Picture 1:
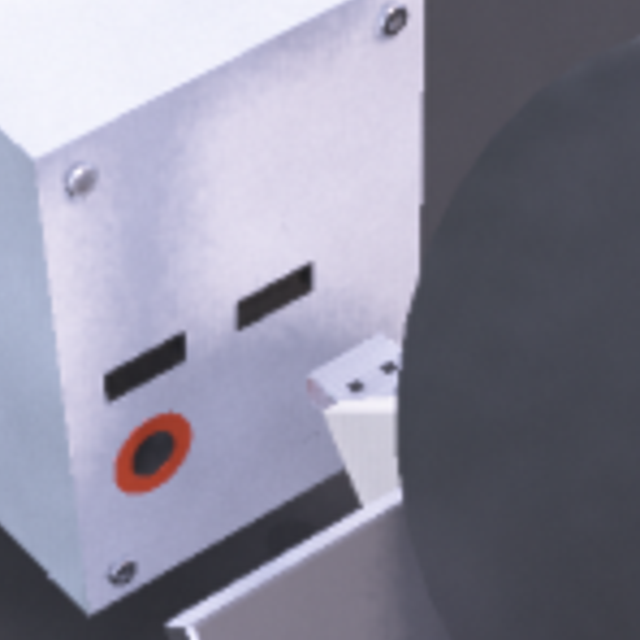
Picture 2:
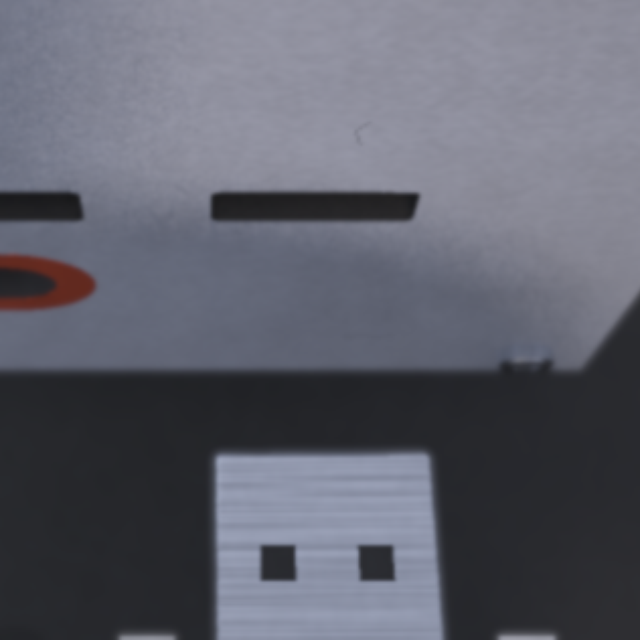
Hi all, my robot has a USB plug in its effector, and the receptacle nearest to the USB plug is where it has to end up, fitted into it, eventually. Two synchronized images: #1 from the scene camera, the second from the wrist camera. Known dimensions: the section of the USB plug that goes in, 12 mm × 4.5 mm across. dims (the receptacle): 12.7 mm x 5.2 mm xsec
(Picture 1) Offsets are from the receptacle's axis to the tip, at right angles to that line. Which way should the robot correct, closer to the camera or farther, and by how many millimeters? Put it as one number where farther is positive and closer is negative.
-1.0 mm

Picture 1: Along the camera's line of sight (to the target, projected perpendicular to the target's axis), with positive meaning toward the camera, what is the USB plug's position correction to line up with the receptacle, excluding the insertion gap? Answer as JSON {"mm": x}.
{"mm": 1.0}

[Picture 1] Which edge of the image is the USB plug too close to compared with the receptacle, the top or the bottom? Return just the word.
bottom

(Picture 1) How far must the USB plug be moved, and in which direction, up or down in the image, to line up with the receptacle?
0.7 mm up
